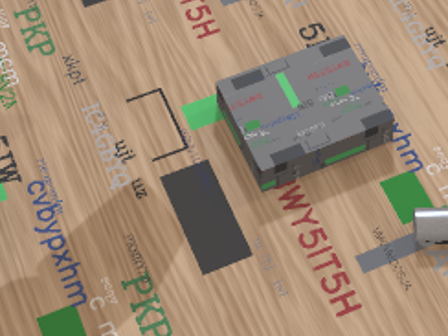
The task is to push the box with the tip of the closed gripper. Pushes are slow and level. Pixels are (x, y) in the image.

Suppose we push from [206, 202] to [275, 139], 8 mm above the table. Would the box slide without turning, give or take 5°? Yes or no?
Yes
